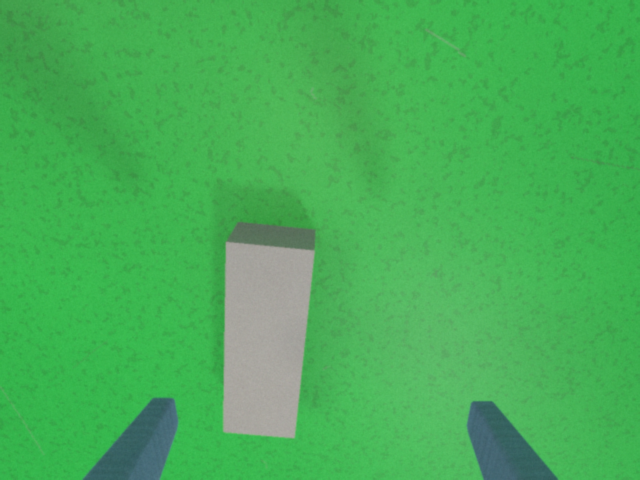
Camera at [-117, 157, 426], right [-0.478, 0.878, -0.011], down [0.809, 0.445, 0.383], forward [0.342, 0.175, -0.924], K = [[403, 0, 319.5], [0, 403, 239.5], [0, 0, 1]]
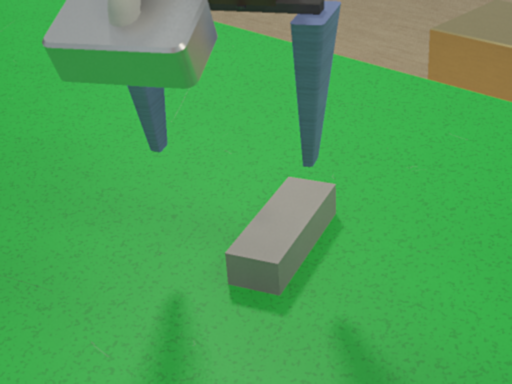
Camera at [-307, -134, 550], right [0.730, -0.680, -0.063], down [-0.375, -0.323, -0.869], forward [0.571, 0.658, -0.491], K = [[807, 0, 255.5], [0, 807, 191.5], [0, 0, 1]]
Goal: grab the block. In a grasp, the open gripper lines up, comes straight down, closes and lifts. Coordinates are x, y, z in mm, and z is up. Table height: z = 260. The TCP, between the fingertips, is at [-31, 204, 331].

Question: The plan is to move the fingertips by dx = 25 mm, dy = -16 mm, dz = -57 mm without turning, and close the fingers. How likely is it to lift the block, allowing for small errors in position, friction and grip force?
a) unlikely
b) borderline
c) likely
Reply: c

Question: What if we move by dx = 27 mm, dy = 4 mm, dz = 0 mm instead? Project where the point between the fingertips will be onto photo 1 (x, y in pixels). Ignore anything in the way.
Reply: [293, 469]

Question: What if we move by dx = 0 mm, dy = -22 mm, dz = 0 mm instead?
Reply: [259, 386]

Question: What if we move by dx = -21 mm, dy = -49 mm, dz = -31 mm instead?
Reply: [225, 249]

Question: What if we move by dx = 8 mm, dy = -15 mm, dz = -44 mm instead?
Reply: [282, 328]

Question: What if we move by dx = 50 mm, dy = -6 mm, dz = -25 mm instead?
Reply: [251, 441]

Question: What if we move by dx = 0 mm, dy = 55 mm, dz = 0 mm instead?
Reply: [464, 472]
